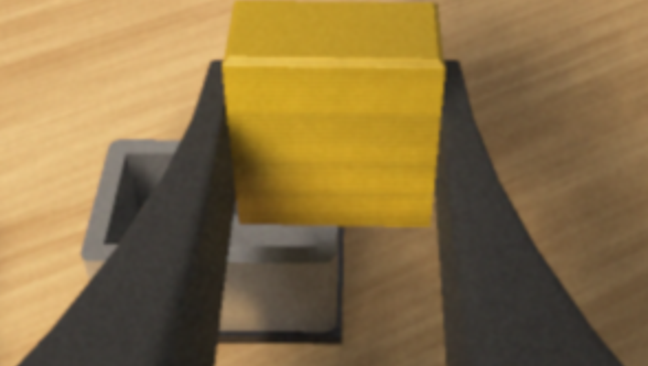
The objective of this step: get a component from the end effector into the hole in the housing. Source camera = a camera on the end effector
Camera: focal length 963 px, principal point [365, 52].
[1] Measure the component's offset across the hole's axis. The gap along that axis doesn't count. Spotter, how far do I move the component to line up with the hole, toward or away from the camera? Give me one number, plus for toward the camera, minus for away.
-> -8 mm
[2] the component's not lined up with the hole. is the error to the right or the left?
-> to the right
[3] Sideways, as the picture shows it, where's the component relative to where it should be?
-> Too far right
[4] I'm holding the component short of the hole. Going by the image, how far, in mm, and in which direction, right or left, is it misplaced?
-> 16 mm, right
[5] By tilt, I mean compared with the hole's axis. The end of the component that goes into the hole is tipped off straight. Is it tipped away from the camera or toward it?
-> toward
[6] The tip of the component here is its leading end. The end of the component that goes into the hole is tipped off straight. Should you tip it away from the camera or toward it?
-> away
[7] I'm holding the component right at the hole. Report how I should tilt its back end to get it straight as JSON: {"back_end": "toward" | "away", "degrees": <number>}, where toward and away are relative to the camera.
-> {"back_end": "toward", "degrees": 3}
